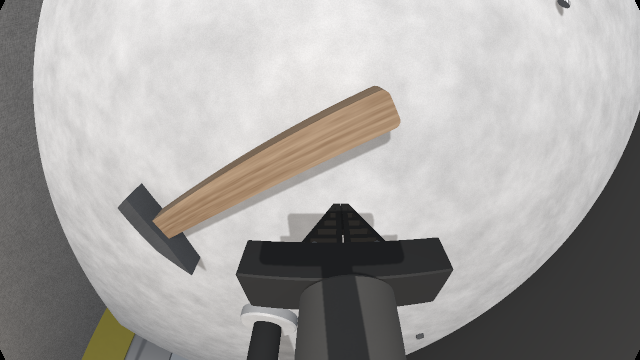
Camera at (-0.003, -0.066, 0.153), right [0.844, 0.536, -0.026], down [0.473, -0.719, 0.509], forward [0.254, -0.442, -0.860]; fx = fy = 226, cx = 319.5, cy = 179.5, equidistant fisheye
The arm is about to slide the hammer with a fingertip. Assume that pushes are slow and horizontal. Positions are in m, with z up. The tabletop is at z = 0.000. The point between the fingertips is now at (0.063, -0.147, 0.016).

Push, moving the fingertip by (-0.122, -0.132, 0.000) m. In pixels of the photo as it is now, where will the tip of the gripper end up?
(170, 234)

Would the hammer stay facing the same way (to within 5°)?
Yes.
